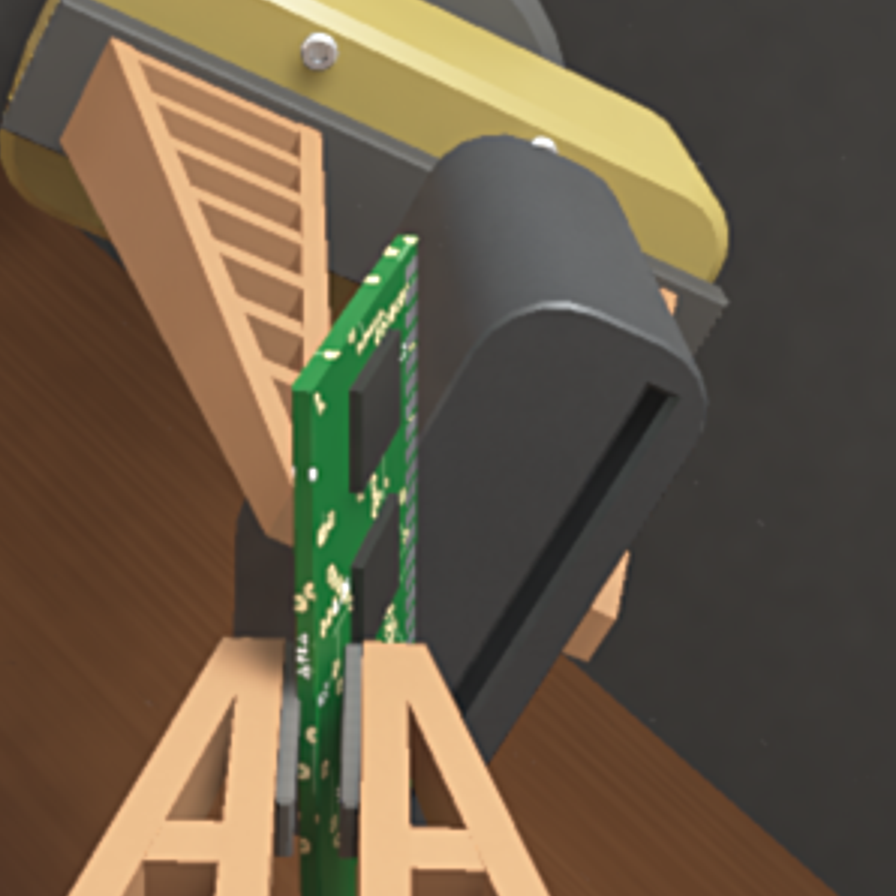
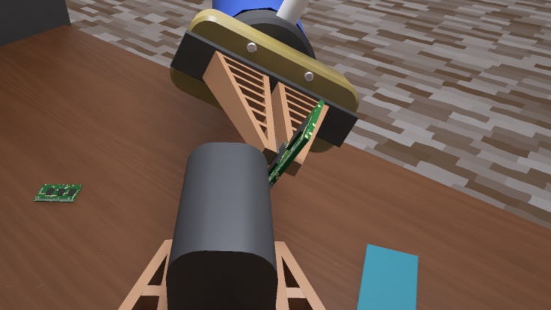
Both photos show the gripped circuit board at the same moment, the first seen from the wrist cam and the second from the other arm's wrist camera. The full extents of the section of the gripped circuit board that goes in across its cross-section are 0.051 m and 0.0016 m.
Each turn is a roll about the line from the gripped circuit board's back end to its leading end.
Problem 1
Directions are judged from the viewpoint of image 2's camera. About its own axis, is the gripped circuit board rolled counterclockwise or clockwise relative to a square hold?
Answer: Clockwise

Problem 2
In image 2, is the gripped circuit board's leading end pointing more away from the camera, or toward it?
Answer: Toward

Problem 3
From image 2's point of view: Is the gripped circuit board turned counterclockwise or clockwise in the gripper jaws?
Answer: Clockwise

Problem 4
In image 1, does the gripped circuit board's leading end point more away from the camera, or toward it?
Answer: Away
